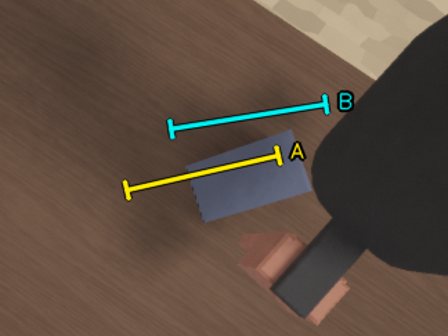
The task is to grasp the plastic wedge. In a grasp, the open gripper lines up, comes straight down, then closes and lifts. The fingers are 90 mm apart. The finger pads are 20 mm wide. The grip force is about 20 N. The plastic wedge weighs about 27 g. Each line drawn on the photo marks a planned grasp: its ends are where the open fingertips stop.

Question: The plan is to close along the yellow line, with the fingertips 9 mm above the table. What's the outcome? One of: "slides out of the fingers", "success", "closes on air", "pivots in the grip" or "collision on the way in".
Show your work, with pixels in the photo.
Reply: Open fingertips: [126, 190] and [278, 155]
Way in: a finger hits the plastic wedge at [298, 162].
Answer: collision on the way in
